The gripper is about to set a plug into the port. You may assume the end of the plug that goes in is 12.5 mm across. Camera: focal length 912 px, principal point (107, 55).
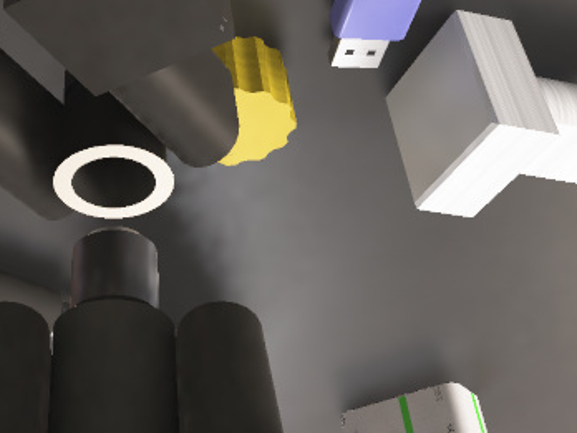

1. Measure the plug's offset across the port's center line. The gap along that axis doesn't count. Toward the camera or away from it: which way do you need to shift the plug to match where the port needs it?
Toward
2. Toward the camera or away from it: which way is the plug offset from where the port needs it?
Away
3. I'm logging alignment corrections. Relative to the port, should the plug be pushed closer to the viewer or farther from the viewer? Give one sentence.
It should be pushed closer to the viewer.
